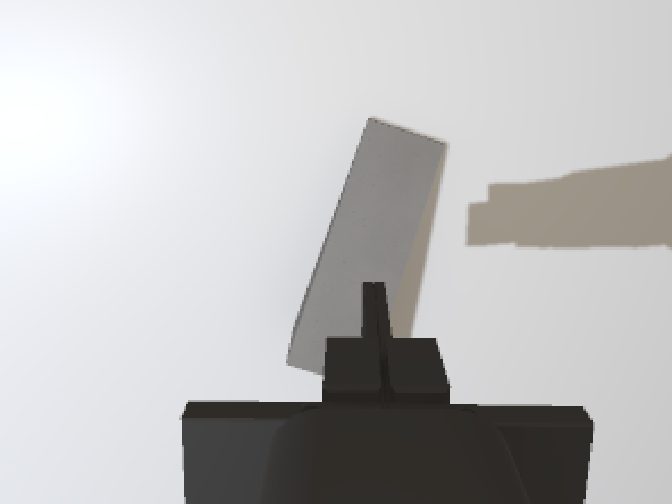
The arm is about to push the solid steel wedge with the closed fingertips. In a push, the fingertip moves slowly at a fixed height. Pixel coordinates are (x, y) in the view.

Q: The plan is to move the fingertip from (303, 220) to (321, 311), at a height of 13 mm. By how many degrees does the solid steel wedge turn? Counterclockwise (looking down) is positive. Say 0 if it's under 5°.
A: 12
